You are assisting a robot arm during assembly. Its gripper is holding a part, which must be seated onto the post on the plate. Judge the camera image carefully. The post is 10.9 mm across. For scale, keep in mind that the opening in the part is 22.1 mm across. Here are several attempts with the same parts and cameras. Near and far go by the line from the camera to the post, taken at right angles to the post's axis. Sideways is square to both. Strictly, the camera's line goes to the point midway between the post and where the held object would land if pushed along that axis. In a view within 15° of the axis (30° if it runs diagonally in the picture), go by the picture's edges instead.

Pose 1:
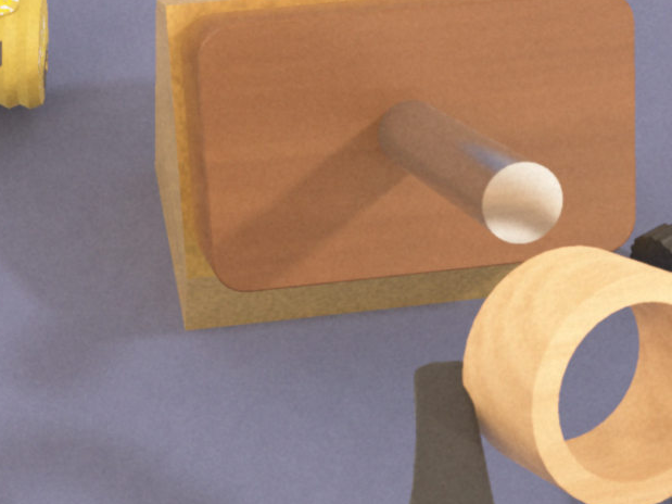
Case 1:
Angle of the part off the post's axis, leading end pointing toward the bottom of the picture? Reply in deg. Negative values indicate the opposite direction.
+1

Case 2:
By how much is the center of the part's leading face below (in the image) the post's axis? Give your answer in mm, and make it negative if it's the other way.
+17

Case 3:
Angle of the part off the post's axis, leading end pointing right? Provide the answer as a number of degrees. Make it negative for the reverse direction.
-12
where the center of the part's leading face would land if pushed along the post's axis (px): (526, 327)

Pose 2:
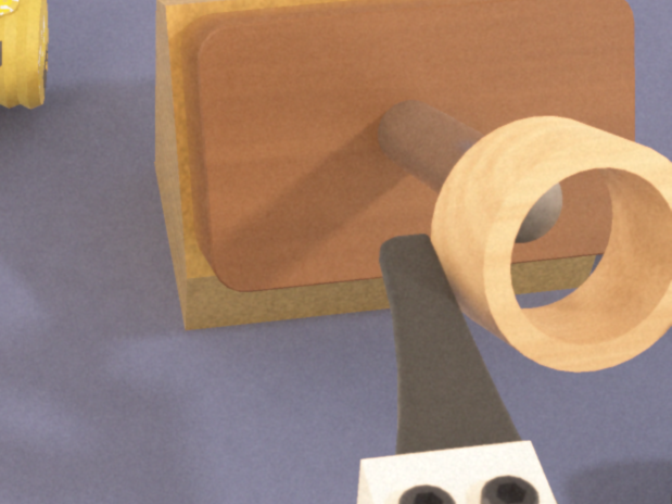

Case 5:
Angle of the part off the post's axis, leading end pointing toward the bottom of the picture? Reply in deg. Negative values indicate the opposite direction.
-1

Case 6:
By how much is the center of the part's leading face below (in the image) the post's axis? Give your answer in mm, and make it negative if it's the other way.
+2

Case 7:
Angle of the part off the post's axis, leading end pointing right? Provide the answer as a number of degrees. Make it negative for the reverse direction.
-7
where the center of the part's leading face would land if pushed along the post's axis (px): (523, 219)

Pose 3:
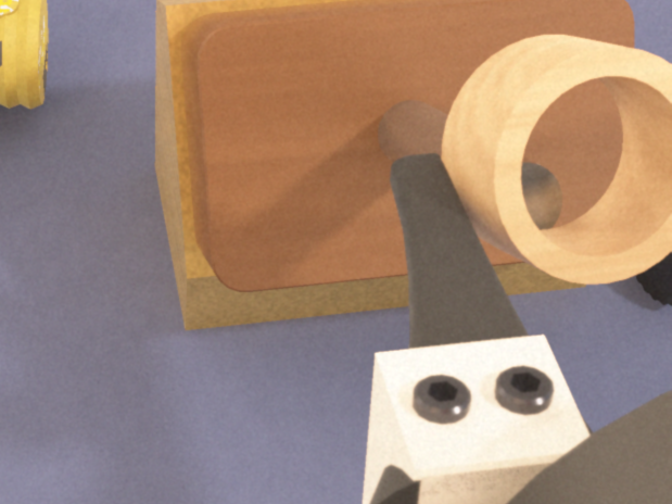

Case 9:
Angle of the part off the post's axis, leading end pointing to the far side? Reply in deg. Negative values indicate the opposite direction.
-6

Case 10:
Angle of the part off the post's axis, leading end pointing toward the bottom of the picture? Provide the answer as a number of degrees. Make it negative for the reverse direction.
+4
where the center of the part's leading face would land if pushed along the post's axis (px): (540, 144)

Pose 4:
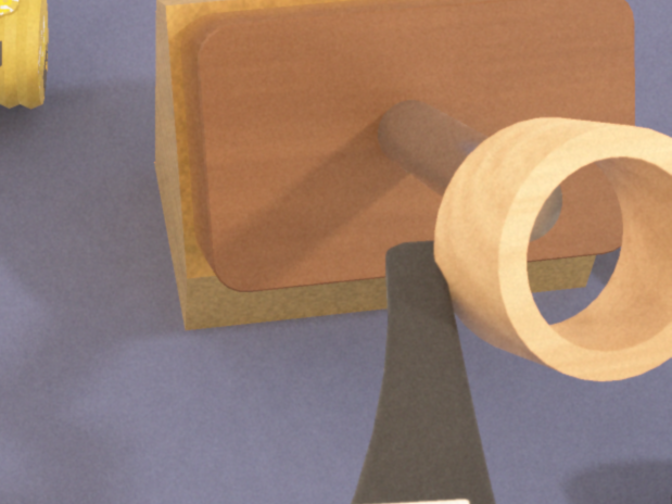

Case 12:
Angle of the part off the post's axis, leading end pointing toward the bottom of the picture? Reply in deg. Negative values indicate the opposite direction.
+5

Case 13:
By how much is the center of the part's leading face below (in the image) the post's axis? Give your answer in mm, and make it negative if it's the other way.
0

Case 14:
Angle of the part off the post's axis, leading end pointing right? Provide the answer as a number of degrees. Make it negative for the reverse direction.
-10
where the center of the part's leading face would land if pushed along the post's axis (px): (496, 206)

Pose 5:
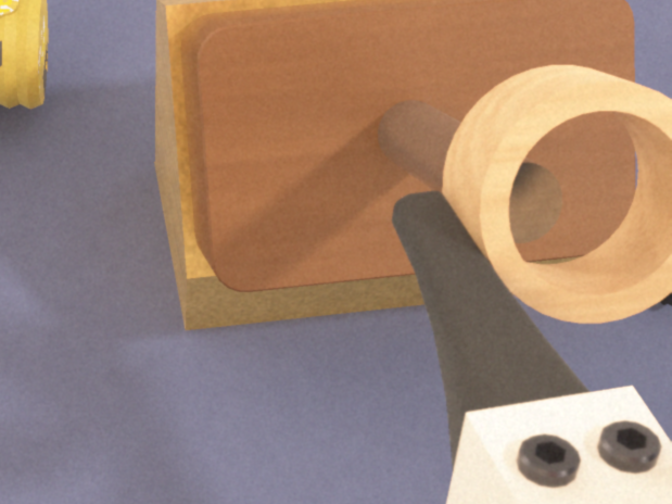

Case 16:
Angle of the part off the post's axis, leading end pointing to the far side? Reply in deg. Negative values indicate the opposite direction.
0

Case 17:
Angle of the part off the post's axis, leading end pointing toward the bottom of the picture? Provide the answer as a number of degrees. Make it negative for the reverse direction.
0
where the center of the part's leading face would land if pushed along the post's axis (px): (532, 167)

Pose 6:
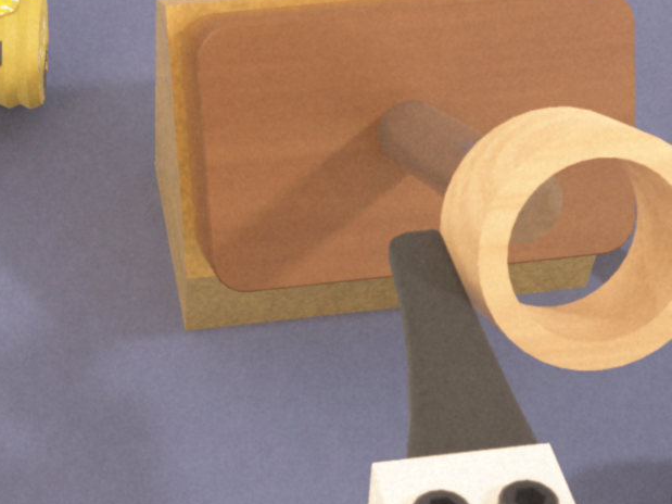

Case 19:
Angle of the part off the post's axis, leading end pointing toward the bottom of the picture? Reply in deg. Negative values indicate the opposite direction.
0

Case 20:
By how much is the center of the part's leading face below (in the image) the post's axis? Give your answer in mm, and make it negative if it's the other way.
0

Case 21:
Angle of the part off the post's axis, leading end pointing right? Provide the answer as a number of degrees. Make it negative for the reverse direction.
0
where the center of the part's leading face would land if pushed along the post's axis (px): (522, 203)
